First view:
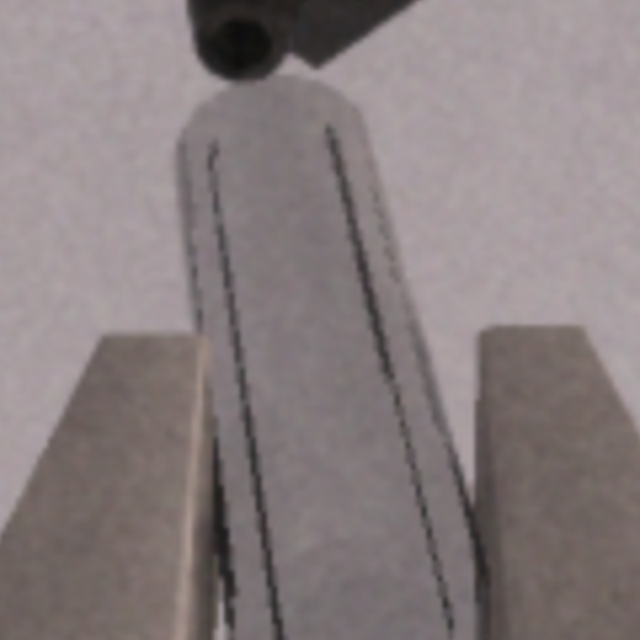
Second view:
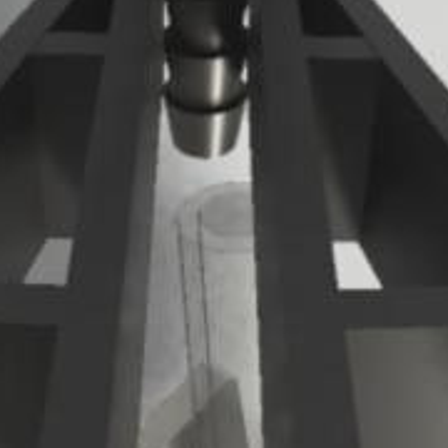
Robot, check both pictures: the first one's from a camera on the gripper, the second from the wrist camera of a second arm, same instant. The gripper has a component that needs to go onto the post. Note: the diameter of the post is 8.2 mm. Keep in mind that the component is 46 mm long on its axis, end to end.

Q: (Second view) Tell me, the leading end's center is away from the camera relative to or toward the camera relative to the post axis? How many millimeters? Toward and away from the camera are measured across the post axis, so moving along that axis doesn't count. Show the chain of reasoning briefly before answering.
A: The second view: leading end at [238, 214], post at [204, 138]
The first view: leading end at [274, 161], post at [241, 43]
Let g be the gap along the axis, d the offset away from the second view's camera, and s the offset to the right in the second view
s ≈ 3.5 mm
In the second view it looks 7.8 mm out along the axis: 0.8 g - 0.6 d + 0.01 s = 7.8
In the first view it looks 7.5 mm out along the axis: 0.51 g + 0.73 d + 0.45 s = 7.5
Solving: g = 10.4 mm, d = 0.9 mm
Final answer: away, 0.9 mm
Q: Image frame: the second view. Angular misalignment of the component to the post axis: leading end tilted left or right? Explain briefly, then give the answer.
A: Leading end at [238, 214]
30 mm back along its center line: [248, 416]
If it were straight, that would be at [231, 397]
The difference has a component of 16.1 px right
At about 8.35 px/mm, that's 16.1 / 8.35 = 1.9 mm
Its back end leans asin(1.9 / 30) = 4° that way, so its leading end points left
Final answer: left
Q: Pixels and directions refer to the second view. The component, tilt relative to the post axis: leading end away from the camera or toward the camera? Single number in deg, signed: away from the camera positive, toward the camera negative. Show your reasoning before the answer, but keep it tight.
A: Leading end at [238, 214]
30 mm back along its center line: [248, 416]
If it were straight, that would be at [231, 397]
The difference has a component of 20.3 px toward the camera
At about 6.34 px/mm, that's 20.3 / 6.34 = 3.2 mm
Its back end leans asin(3.2 / 30) = 6° that way, so its leading end points away from the camera
Final answer: 6
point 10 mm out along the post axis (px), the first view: [236, 122]
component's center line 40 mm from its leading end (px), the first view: [351, 566]
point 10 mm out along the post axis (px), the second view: [204, 216]
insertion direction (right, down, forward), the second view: [0.02, -0.88, -0.47]
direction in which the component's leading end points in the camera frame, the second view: [-0.04, -0.93, -0.37]
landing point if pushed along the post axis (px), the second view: [241, 134]
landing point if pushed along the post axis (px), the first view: [277, 78]
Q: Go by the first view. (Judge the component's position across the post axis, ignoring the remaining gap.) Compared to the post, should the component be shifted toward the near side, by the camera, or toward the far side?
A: Toward the near side, 2.6 mm.
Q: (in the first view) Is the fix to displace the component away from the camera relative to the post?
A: No
